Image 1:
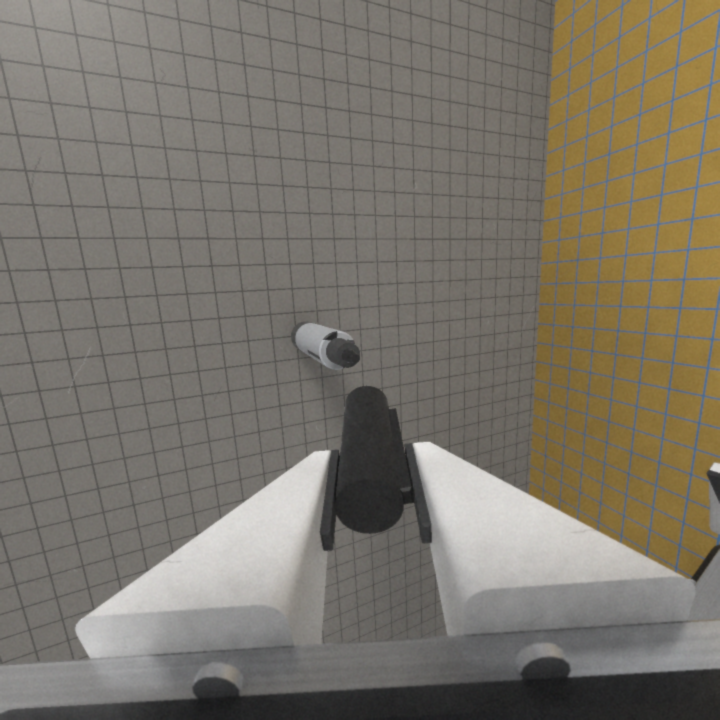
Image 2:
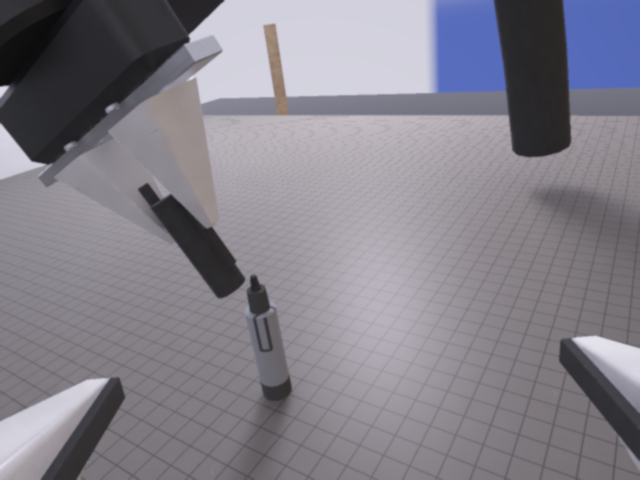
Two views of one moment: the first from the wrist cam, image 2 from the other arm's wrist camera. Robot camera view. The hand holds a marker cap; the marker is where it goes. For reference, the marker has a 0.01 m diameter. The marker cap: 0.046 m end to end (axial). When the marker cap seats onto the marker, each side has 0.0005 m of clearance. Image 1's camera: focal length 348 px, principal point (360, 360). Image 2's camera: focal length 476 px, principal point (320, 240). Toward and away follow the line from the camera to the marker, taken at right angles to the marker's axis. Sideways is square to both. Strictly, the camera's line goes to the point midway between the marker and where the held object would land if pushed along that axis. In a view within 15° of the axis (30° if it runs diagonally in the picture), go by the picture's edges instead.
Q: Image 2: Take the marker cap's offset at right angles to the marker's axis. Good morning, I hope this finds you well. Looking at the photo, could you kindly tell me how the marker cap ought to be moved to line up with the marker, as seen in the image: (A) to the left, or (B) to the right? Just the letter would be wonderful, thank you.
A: B
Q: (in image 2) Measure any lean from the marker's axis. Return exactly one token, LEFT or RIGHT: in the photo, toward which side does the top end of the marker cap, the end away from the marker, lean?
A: LEFT
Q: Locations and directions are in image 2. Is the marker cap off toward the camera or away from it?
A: toward
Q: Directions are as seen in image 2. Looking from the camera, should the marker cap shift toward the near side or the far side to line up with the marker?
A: Far side
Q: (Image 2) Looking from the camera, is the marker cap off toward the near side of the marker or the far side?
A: Near side
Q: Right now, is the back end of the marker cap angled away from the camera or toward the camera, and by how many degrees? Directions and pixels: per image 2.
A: Away from the camera, 12 degrees
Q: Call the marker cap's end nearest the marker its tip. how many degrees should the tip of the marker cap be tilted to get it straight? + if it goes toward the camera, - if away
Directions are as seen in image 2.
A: -12°
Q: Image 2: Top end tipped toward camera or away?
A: away
